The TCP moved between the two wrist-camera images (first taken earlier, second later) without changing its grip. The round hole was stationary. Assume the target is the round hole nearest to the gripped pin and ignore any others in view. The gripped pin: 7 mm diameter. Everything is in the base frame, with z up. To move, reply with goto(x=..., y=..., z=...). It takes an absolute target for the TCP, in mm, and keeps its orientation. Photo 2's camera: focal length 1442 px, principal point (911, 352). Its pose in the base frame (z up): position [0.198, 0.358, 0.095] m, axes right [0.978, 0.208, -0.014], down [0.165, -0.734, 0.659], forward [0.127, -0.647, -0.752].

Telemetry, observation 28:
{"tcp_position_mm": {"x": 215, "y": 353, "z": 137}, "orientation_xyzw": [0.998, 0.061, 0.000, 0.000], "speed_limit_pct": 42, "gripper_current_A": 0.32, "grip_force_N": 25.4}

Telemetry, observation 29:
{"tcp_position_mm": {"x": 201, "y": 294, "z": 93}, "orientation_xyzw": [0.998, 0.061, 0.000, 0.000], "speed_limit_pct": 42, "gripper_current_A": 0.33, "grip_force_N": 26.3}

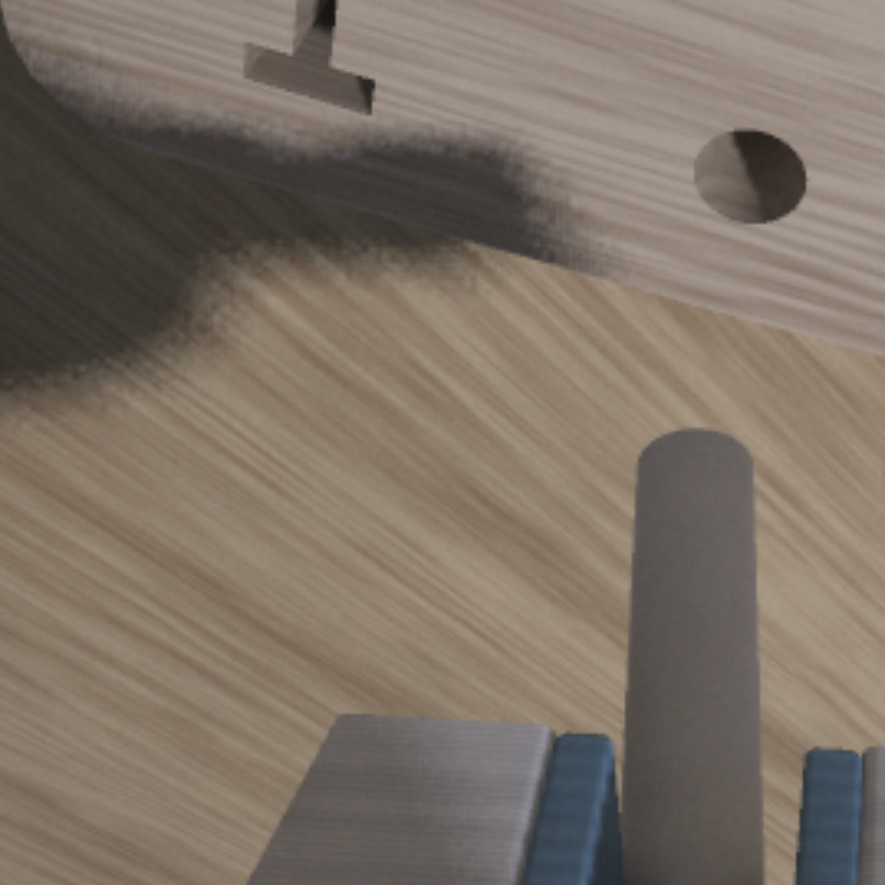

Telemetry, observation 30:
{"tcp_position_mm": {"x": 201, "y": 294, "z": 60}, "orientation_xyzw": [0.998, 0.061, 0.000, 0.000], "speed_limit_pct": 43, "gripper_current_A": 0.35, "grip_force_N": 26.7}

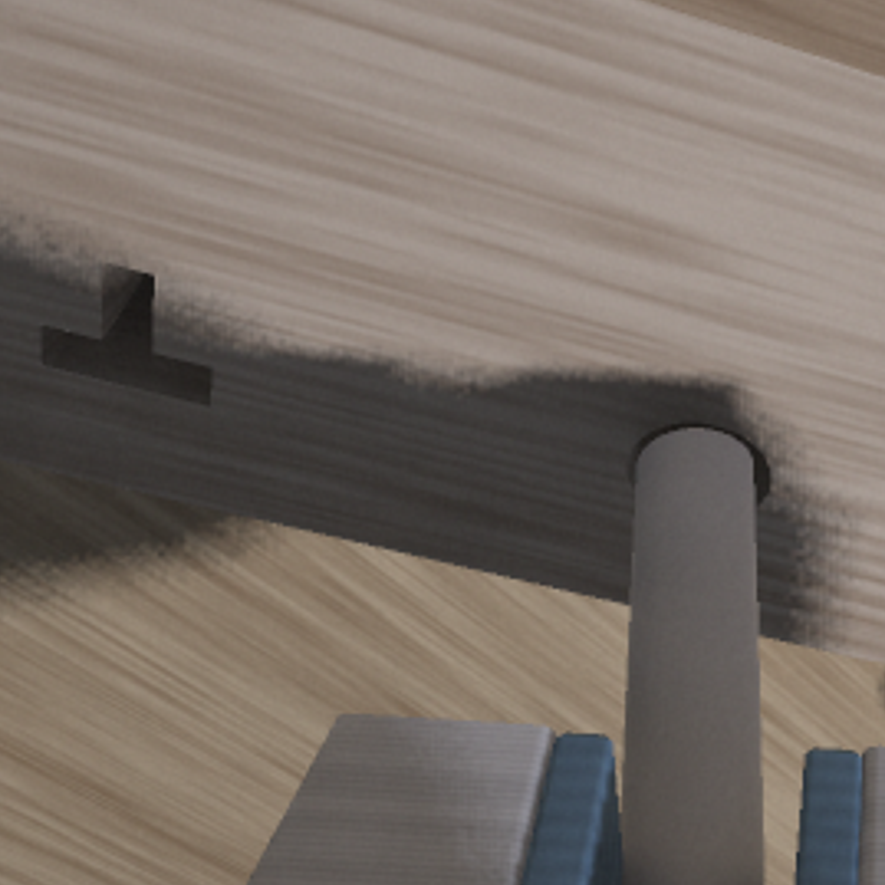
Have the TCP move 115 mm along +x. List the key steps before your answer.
Now at {"x": 201, "y": 294, "z": 60}
Move by {"x": 115, "y": 0, "z": 0}
x: 201 + 115 = 316
y: 294 + 0 = 294
z: 60 + 0 = 60
So: goto(x=316, y=294, z=60)

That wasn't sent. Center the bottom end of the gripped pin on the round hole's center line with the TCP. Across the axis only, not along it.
goto(x=201, y=291, z=60)

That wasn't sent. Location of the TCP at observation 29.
{"x": 201, "y": 294, "z": 93}
